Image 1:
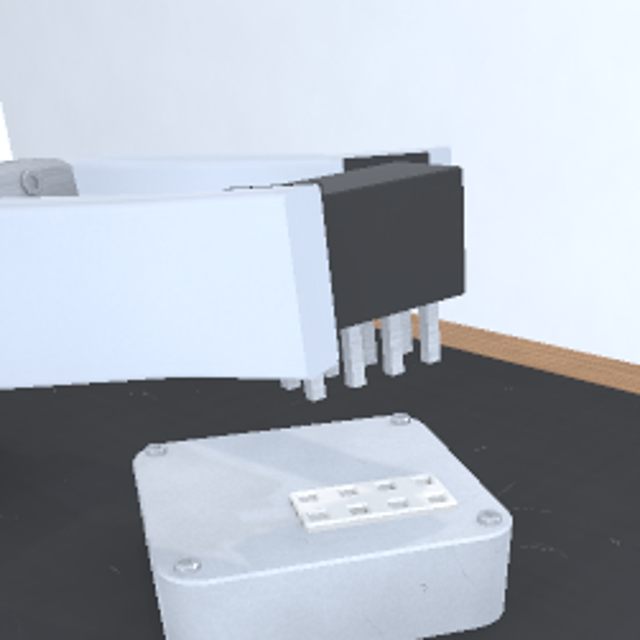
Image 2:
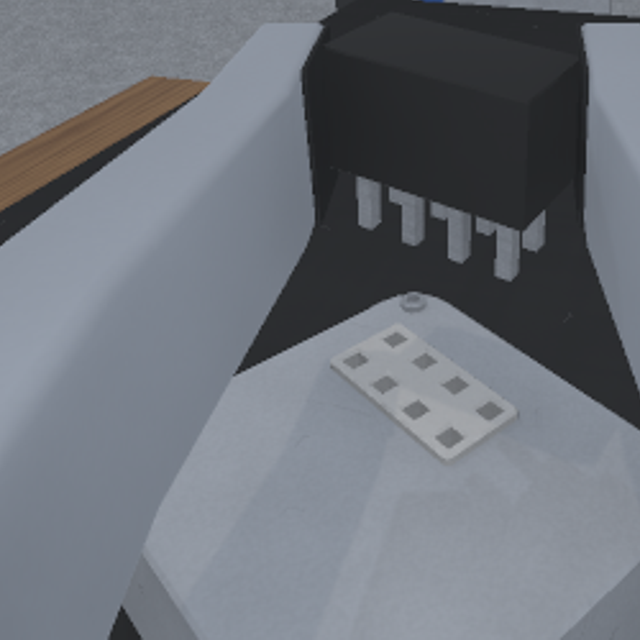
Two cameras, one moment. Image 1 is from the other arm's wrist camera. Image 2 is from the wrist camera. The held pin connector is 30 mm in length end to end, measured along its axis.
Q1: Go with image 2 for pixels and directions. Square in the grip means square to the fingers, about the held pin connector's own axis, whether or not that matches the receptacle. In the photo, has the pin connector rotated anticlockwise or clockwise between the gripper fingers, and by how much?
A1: It has rotated 28° clockwise between the fingers.
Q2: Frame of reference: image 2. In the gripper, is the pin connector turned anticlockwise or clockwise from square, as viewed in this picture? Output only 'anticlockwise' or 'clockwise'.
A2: clockwise
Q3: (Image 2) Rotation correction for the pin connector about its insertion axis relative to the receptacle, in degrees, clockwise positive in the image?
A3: +18
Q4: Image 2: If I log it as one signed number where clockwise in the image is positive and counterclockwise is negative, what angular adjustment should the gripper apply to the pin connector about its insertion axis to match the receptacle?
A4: 18°
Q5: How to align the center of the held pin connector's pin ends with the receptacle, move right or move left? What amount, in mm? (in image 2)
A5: 5.3 mm left
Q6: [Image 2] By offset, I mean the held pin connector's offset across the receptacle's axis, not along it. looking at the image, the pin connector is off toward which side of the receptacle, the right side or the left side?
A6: the right side
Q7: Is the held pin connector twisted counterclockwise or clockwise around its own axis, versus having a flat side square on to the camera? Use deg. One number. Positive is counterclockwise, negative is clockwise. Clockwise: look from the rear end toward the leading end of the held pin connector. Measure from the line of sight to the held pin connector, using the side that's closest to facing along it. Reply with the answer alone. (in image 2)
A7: -32
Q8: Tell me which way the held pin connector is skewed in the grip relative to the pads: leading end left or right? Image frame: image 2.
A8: Left
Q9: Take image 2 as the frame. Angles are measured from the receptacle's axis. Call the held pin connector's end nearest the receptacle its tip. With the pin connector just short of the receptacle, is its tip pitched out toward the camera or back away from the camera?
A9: Back away from the camera
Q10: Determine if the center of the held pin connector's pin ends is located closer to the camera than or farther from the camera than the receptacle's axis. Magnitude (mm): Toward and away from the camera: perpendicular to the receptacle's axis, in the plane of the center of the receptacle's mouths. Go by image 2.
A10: 0.1 mm farther
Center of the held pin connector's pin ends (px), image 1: (362, 373)
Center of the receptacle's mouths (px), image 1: (372, 497)
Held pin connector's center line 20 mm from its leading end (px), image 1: (350, 250)
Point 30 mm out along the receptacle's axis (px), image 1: (372, 342)
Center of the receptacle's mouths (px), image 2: (420, 382)
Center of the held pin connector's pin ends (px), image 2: (450, 234)
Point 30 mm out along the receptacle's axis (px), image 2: (414, 213)
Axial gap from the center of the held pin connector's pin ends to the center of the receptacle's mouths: 26.2 mm
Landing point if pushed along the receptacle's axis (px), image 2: (453, 379)
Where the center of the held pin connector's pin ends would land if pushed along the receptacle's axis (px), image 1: (363, 508)
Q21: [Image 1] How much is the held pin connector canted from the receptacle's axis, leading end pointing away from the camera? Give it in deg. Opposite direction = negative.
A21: 0
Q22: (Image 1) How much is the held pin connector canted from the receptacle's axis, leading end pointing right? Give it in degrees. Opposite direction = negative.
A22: 5
